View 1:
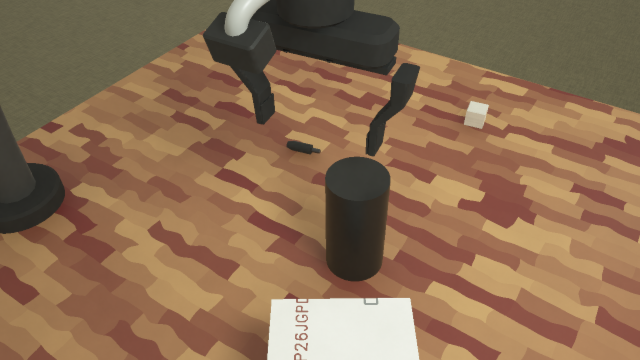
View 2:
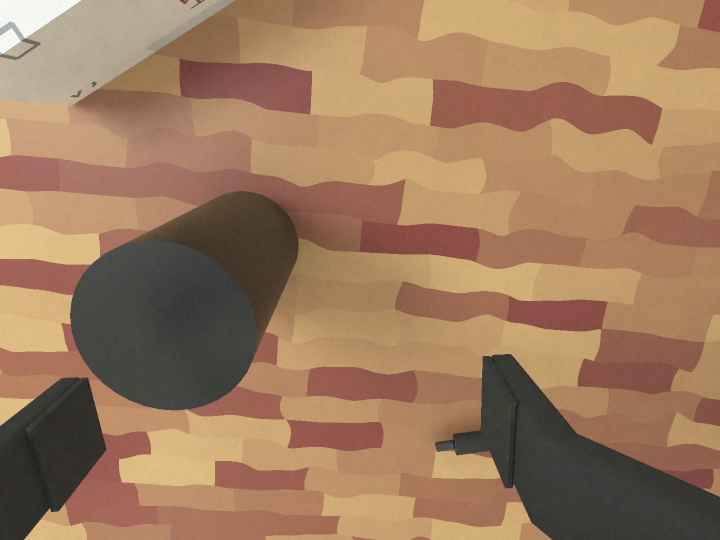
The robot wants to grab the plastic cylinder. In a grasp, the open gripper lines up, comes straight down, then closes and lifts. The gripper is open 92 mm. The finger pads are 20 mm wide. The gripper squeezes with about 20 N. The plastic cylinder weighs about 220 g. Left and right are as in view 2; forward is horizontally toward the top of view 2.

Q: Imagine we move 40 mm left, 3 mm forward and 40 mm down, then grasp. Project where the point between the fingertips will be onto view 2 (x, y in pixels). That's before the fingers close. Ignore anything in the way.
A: [180, 324]

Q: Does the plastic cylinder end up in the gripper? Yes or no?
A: Yes
